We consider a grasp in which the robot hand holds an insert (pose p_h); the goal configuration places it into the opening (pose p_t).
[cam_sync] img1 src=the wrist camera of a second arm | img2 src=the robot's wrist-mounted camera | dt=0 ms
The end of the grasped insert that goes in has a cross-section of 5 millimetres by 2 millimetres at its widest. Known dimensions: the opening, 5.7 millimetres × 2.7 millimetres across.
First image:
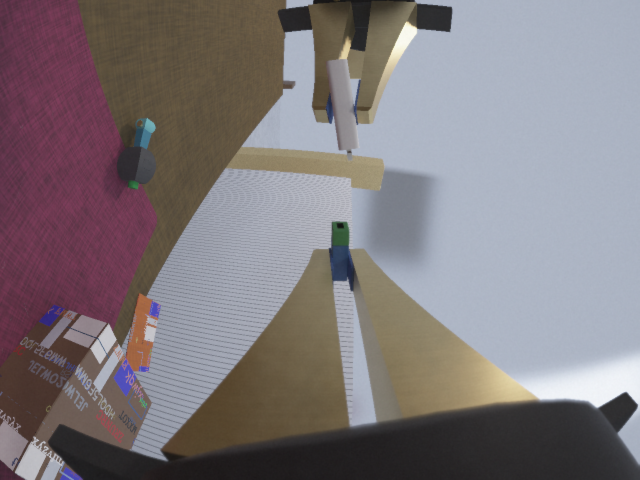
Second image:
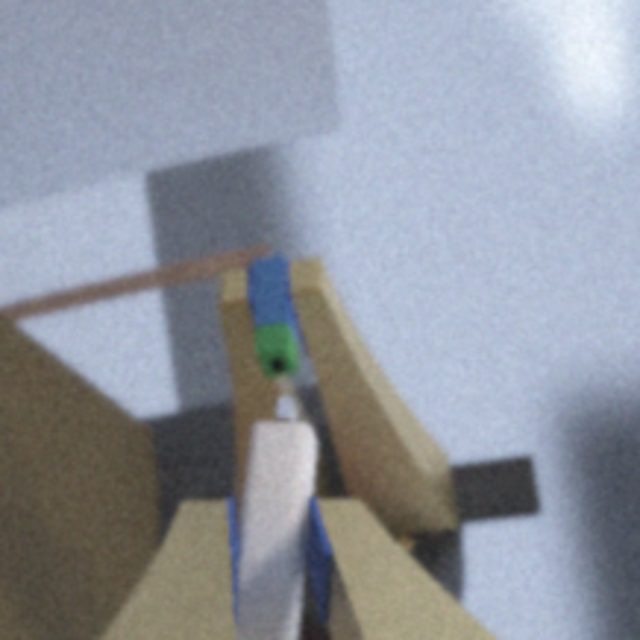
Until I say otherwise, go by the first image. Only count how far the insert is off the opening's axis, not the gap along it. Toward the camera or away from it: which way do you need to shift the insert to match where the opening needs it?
Toward

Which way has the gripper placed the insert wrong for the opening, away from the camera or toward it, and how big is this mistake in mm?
Away from the camera, 25 mm.

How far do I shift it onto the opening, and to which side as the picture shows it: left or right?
4 mm to the left

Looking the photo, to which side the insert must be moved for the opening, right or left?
Left

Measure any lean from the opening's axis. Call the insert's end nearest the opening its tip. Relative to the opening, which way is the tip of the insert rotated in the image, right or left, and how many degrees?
Right, 8 degrees

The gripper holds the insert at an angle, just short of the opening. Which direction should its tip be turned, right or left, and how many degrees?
Left, 8 degrees
